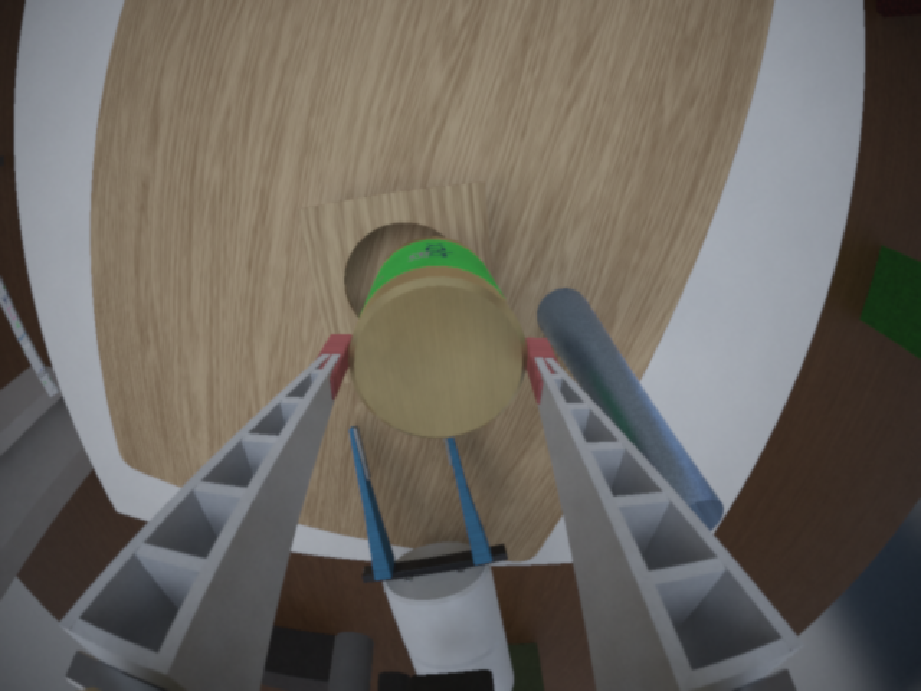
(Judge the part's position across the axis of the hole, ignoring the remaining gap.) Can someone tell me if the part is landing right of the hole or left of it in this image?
It's landing right of it.
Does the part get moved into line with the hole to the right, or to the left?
left
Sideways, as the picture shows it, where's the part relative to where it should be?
Too far right
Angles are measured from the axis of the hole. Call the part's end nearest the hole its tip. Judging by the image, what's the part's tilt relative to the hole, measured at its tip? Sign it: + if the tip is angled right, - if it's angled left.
-2°
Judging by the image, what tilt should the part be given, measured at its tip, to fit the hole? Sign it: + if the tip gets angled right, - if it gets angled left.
2°
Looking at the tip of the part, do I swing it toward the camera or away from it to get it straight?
Toward
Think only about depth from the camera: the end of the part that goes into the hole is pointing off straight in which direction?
Away from the camera
